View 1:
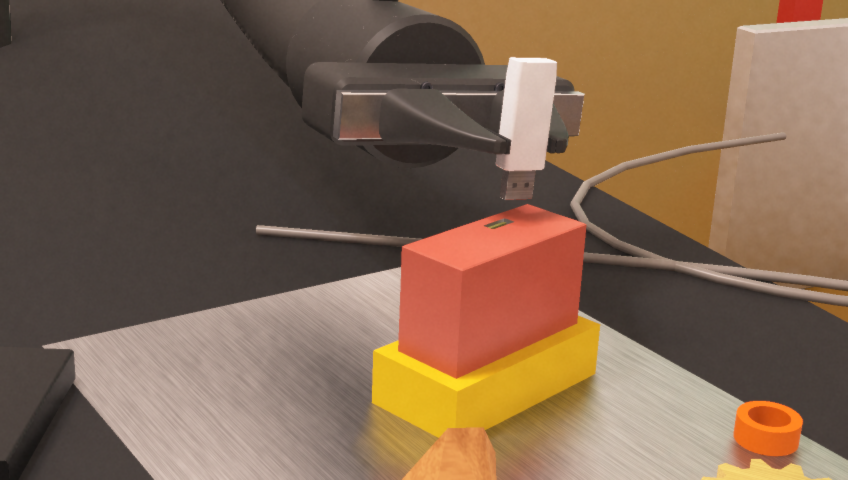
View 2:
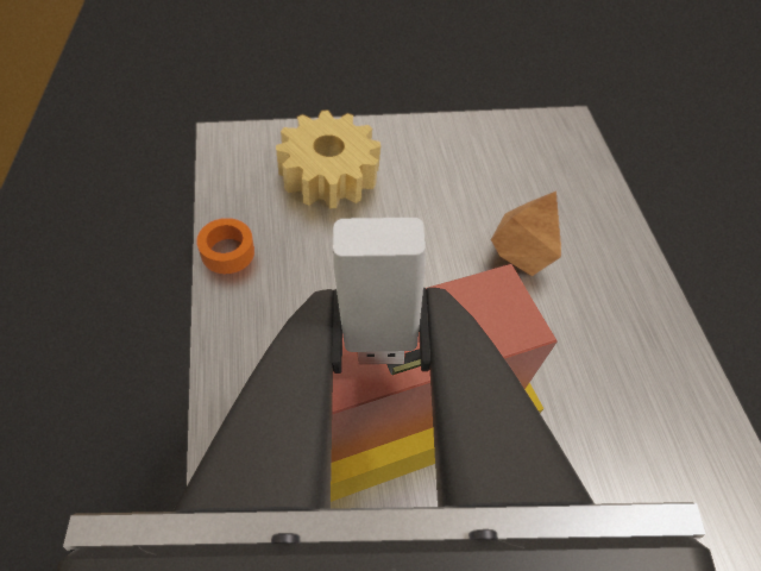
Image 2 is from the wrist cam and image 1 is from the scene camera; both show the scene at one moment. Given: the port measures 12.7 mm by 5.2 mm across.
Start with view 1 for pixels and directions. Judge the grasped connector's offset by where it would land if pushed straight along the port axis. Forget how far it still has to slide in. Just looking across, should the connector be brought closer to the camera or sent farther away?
closer
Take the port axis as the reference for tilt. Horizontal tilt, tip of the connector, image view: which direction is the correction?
Right
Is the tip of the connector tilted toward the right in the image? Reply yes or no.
no
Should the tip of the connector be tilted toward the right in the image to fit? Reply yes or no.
yes
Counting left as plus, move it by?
6 mm
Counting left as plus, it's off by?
-6 mm
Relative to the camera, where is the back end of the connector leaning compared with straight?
Away from the camera
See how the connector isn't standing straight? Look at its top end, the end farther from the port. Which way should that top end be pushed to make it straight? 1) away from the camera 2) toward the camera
2
